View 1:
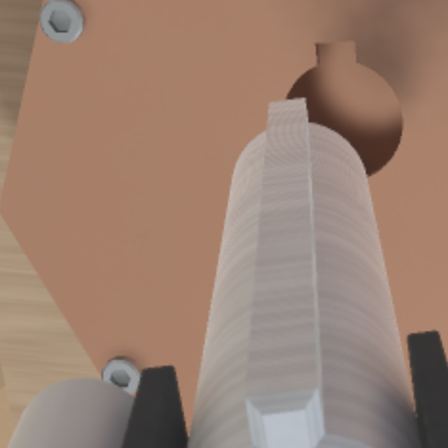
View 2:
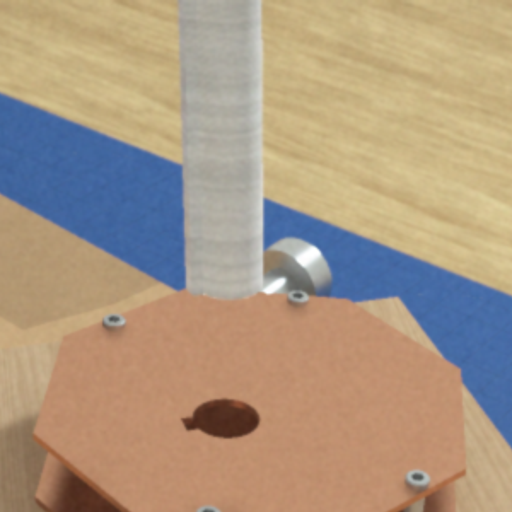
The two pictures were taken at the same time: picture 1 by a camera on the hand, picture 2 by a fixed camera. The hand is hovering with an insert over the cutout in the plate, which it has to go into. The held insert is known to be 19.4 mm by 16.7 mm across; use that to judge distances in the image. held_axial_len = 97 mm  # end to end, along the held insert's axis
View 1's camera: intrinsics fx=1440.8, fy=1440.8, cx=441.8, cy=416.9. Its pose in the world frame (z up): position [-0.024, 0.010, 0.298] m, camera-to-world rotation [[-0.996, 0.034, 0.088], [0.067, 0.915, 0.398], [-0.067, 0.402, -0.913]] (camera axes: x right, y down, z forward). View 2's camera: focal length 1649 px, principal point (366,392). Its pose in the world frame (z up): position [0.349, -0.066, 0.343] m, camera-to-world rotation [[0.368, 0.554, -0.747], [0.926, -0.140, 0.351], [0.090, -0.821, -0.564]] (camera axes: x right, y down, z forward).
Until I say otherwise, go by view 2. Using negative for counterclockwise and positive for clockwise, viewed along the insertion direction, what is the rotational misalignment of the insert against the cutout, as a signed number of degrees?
-2.1°
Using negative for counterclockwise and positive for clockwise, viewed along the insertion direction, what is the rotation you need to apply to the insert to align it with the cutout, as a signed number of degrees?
+2.1°
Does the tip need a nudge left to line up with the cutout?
no
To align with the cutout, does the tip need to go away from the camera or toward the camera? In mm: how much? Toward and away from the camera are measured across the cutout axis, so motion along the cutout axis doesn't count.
away, 0.1 mm
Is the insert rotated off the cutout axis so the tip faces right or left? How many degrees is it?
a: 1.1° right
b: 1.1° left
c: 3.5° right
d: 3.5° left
c
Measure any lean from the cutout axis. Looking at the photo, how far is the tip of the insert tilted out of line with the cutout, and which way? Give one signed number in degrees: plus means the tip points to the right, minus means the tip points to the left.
3.5°
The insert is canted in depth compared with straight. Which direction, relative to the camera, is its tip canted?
Toward the camera
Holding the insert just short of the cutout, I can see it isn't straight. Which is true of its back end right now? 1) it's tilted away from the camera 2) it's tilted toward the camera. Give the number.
1
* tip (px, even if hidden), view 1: (300,187)
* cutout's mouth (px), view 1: (342,122)
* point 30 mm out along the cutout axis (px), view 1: (312,171)
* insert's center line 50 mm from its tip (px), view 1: (302,316)
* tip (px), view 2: (230,288)
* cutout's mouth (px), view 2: (226,418)
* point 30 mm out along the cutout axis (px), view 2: (231,323)
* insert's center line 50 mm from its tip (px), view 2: (227,96)
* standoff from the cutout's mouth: 40.5 mm
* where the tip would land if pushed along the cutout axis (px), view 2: (223,418)
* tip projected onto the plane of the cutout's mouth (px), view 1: (342,118)
